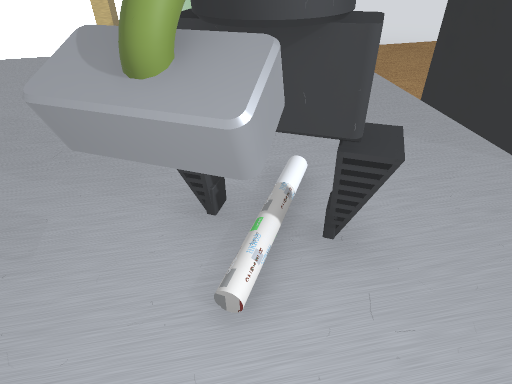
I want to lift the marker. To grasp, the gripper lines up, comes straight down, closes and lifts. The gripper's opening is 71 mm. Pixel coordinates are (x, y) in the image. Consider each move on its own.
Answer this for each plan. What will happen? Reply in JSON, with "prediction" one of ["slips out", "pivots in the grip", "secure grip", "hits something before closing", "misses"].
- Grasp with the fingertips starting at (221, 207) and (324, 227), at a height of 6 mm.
{"prediction": "secure grip"}
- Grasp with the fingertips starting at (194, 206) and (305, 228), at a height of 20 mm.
{"prediction": "misses"}
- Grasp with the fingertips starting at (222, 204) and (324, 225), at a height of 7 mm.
{"prediction": "secure grip"}
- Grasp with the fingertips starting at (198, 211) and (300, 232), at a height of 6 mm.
{"prediction": "secure grip"}
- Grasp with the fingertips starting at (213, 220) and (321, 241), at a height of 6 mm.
{"prediction": "secure grip"}
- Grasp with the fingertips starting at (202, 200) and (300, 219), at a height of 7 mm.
{"prediction": "secure grip"}
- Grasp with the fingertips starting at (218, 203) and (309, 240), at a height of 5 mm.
{"prediction": "secure grip"}
